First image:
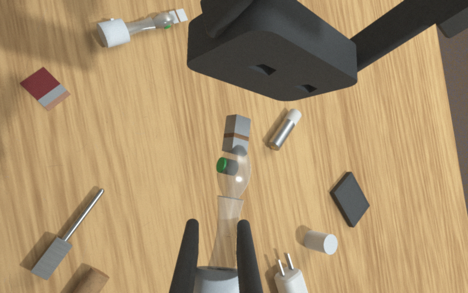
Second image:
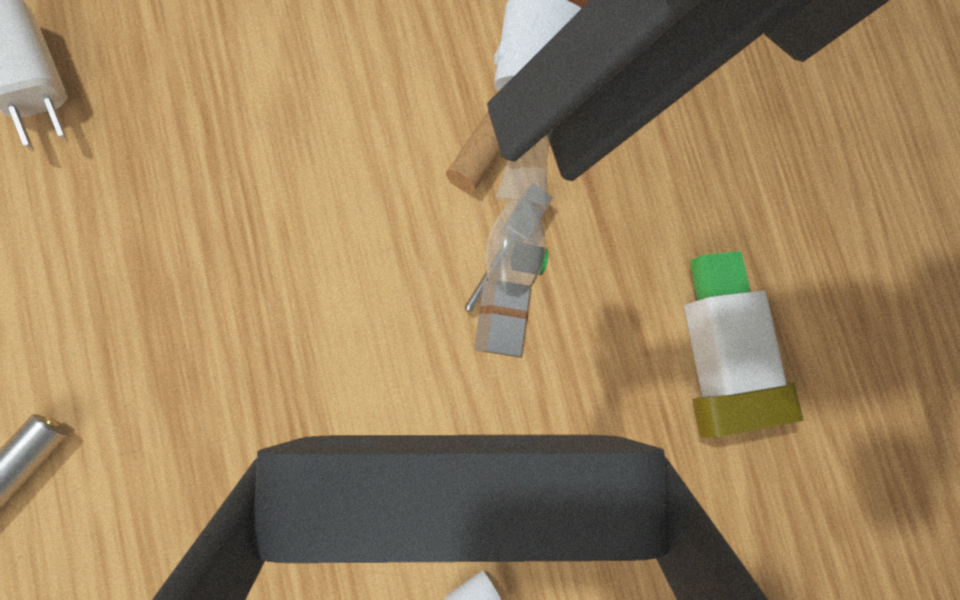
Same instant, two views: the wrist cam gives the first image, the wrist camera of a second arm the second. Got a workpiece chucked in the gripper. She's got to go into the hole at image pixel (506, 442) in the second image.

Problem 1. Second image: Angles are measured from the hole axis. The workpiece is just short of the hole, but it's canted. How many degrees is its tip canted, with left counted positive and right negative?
+8°
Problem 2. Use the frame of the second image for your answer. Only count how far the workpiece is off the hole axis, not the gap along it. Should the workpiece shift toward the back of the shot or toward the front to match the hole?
Toward the front
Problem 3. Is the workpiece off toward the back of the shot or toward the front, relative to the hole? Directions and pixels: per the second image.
Toward the back
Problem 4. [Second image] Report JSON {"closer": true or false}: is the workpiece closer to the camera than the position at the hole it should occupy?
{"closer": false}
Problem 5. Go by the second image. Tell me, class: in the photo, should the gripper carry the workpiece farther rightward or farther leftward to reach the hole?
It should carry it farther rightward.
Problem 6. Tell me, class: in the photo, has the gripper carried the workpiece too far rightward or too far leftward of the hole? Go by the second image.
It has carried it too far leftward.
